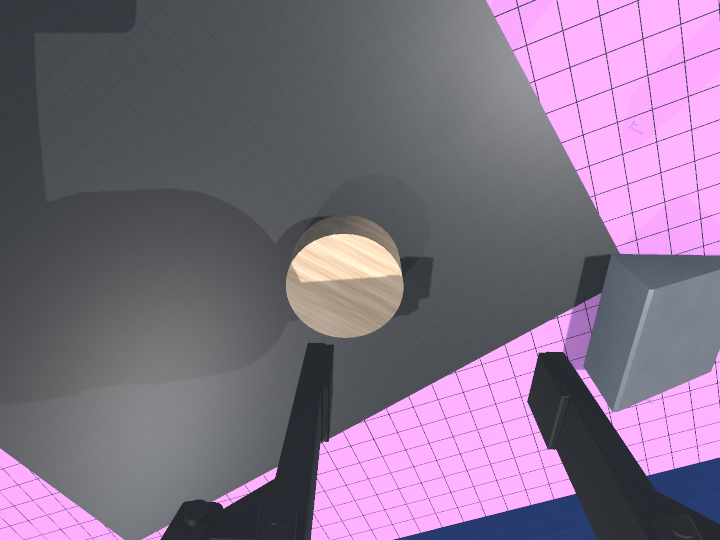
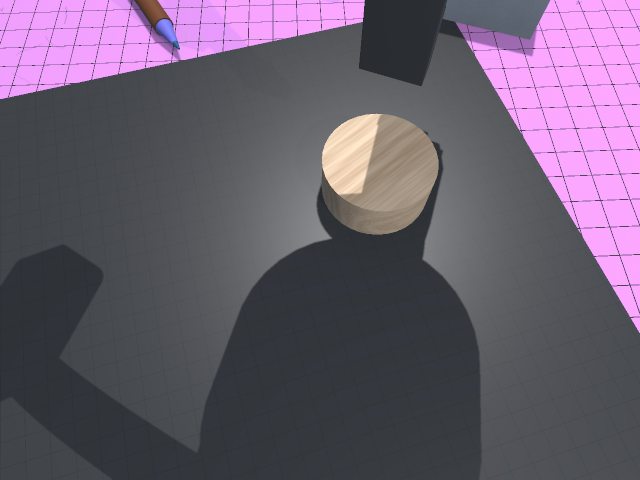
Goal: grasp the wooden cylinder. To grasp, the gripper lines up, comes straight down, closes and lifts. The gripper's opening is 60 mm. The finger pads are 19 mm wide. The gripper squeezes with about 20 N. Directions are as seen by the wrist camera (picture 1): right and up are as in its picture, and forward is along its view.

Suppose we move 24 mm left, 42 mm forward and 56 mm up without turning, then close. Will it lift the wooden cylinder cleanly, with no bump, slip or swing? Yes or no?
No

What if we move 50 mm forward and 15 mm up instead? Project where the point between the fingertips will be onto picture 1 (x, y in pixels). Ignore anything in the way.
[415, 310]

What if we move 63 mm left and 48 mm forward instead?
[255, 348]
